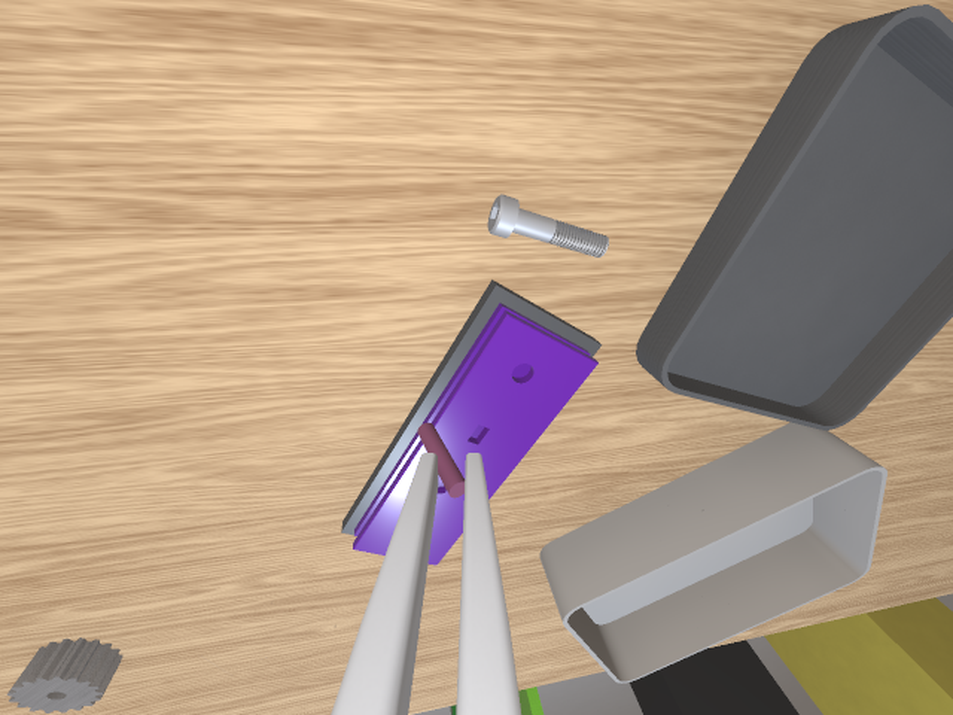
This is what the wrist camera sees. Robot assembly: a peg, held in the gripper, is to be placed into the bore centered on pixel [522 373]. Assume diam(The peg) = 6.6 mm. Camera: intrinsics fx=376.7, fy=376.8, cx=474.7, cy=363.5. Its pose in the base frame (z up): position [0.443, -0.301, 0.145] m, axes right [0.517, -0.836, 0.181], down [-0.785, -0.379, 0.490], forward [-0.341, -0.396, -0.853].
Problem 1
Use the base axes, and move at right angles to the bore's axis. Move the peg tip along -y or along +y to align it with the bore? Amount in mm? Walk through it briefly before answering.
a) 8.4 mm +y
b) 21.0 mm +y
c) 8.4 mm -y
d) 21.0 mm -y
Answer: Move right ≈ 40.9 mm, along [0.71, -0.70, 0.00]
Move to the far side ≈ -10.7 mm, along [-0.70, -0.71, 0.00]
y: 40.9 × -0.7 + -10.7 × -0.71 = -21.0 mm
So: d
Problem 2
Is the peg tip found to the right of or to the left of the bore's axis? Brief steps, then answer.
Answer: Tip at (425, 429), bore at (522, 373)
Gap along the axis ≈ 1.0 mm
Pushed straight in, it lands at (425, 428)
Its miss has a component of 109.0 px left
Scale that way ≈ 2.66 px/mm
Offset = 109.0 / 2.66 = 41.0 mm
So: left
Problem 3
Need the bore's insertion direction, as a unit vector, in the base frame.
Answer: [0.00, 0.00, -1.00]
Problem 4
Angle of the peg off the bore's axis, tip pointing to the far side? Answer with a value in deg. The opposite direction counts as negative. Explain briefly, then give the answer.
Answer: If it were straight, the peg would be seen about 39° from end-on
It's seen about 44° from end-on
Its back end leans 44 - 39 = 5° to the far side, so its tip points to the near side
So: -5
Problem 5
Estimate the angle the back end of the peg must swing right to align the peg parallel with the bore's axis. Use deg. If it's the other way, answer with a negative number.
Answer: -14
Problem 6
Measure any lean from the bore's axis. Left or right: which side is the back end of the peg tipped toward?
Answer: Right
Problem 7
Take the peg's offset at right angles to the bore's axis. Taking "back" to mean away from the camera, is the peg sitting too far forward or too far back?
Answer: too far back
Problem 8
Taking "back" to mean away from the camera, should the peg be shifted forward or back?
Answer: forward
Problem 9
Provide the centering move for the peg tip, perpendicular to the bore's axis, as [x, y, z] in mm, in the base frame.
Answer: [36.7, -21.0, 0.0]
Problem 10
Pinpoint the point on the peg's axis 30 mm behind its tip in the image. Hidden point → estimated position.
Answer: (457, 487)
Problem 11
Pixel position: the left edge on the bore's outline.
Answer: (512, 377)
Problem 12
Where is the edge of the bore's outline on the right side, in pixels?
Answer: (533, 370)
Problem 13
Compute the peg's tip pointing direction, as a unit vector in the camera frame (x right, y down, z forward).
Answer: [-0.43, -0.48, 0.76]
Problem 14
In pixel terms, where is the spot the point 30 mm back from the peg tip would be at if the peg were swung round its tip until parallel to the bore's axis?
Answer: (432, 491)
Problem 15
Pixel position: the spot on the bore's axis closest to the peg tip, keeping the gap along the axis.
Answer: (523, 375)
